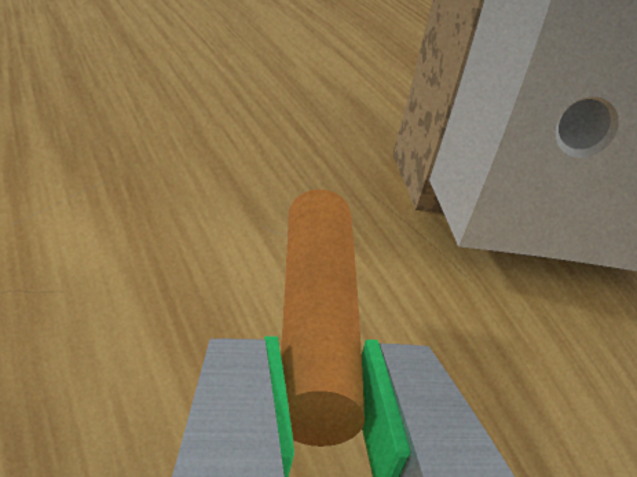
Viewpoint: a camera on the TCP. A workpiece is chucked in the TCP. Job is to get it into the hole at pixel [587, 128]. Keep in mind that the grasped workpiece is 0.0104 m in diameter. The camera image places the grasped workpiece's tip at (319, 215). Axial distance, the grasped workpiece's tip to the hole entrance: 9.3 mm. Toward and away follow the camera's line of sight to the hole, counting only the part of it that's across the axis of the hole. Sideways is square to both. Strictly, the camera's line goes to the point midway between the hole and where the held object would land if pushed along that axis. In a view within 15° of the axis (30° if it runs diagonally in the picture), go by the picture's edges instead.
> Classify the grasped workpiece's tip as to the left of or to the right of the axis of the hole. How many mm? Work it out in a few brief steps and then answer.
Leading end at (319, 215), hole at (587, 128)
Gap along the axis ≈ 9.3 mm
Pushed straight in, it lands at (312, 183)
Its miss has a component of 272.0 px left
Scale that way ≈ 5.5 px/mm
Offset = 272.0 / 5.5 = 49.5 mm
So: 49.5 mm left
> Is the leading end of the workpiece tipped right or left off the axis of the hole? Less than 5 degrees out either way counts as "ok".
ok
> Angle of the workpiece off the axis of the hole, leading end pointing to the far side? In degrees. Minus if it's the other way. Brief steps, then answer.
Leading end at (319, 215)
30 mm back along its center line: (321, 342)
If it were straight, that would be at (349, 357)
The difference has a component of 24.3 px to the near side
At about 5.27 px/mm, that's 24.3 / 5.27 = 4.6 mm
Its rear end leans asin(4.6 / 30) = 9° that way, so its leading end points to the far side
So: +9
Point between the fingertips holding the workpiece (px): (316, 361)
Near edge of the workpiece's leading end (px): (303, 193)
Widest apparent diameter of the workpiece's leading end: 63 px
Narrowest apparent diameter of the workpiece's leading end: 52 px
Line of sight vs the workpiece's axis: 33 degrees
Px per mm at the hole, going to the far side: 4.3
